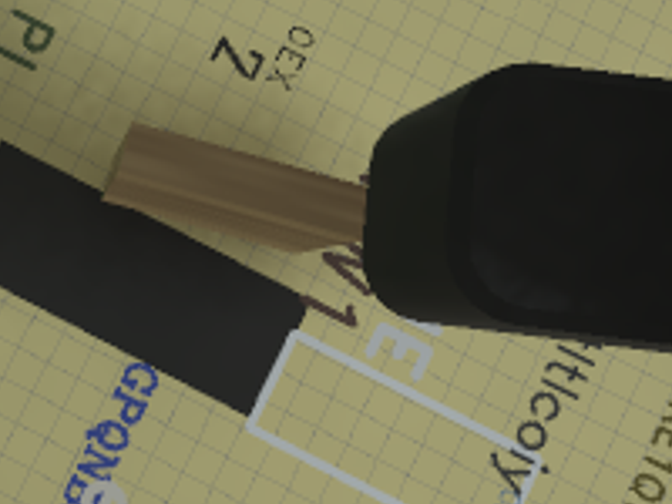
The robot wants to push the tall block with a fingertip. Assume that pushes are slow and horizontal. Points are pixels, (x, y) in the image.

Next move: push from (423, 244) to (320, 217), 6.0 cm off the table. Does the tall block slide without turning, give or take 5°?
Yes.
